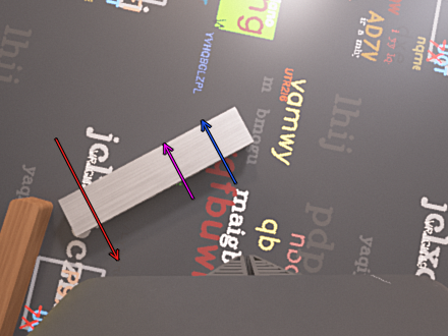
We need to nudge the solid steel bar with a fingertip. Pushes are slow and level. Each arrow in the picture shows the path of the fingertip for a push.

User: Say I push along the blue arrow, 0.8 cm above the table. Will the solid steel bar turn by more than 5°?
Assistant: Yes

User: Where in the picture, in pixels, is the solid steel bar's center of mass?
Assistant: [160, 170]

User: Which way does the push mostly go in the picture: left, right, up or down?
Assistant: up

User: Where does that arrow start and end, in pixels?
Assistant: From [235, 183] to [202, 121]
